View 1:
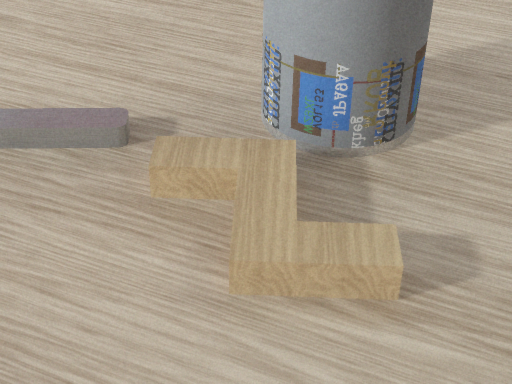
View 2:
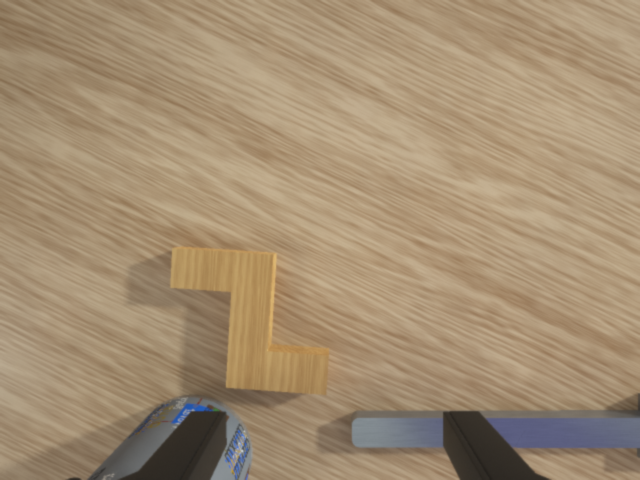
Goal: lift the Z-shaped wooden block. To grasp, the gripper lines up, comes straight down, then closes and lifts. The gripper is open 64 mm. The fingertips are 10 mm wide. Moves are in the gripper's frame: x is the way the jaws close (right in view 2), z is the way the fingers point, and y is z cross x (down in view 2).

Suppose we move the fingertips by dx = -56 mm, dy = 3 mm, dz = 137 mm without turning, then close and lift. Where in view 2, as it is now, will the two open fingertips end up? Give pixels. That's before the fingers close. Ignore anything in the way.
(188, 327) and (293, 327)

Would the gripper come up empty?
No

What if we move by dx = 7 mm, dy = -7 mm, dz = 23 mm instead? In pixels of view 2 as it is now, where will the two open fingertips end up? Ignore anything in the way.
(262, 376) and (447, 376)
